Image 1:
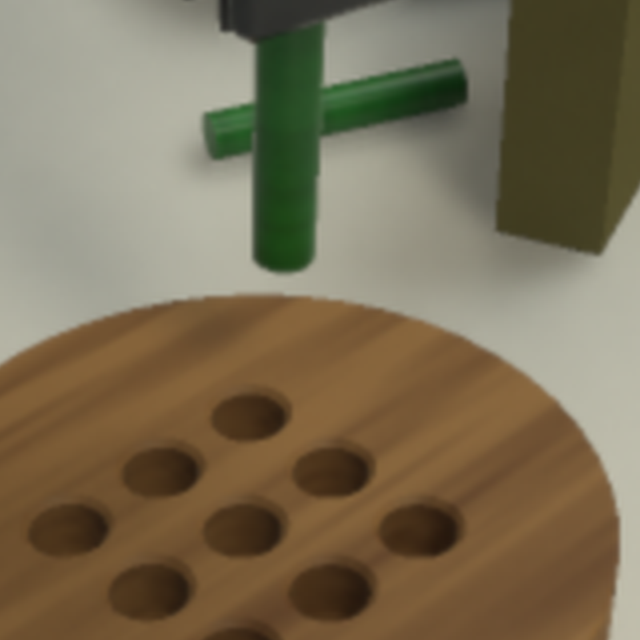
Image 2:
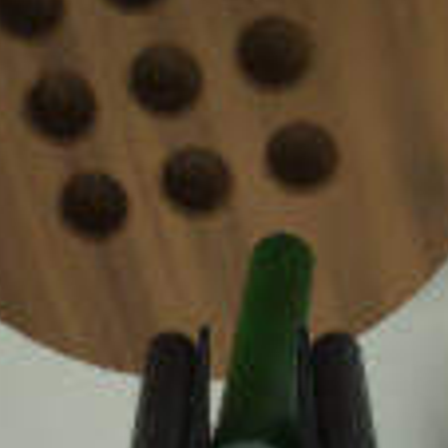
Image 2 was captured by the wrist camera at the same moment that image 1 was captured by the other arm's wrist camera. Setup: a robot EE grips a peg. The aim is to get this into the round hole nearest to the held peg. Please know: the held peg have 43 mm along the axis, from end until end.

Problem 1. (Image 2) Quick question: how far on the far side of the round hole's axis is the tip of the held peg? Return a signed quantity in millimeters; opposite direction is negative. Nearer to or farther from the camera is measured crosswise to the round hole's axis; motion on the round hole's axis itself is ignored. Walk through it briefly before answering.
Image 2: tip at (282, 262), round hole at (302, 157)
Image 1: tip at (283, 253), round hole at (248, 412)
Let g be the gap along the axis, d the offset away from image 2's camera, and s the offset to the right in image 2
s ≈ -2.1 mm
In image 2 it looks 12.3 mm out along the axis: 0.35 g + 0.94 d + 0.02 s = 12.3
In image 1 it looks 18.4 mm out along the axis: 0.77 g + 0.28 d + 0.58 s = 18.4
Solving: g = 23.9 mm, d = 4.2 mm
Answer: 4.2
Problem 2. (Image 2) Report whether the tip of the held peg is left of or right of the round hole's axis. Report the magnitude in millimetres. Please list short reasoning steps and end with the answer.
Tip at (282, 262), round hole at (302, 157)
Gap along the axis ≈ 24.0 mm
Pushed straight in, it lands at (286, 187)
Its miss has a component of 15.4 px left
Scale that way ≈ 7.48 px/mm
Offset = 15.4 / 7.48 = 2.1 mm
Answer: left, 2.1 mm
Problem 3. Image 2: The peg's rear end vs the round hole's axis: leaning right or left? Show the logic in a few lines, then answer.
Tip at (282, 262)
30 mm back along its center line: (261, 400)
If it were straight, that would be at (275, 394)
The difference has a component of 13.6 px left
At about 10.46 px/mm, that's 13.6 / 10.46 = 1.3 mm
Its rear end leans asin(1.3 / 30) = 2° that way, so its tip points right
Answer: left
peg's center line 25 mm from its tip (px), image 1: (288, 68)
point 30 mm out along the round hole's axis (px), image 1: (241, 212)
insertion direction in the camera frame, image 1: [0.03, 0.71, 0.70]
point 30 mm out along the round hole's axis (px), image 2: (300, 250)
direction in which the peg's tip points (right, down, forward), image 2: [0.09, -0.42, 0.90]
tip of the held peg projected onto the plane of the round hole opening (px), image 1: (286, 411)
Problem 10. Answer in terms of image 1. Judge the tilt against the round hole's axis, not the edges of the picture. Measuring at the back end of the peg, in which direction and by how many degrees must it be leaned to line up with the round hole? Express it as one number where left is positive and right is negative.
+2°
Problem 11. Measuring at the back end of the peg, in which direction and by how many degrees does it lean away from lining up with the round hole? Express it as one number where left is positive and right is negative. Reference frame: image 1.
-2°
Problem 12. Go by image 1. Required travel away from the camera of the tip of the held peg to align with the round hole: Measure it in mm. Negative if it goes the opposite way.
-0.1
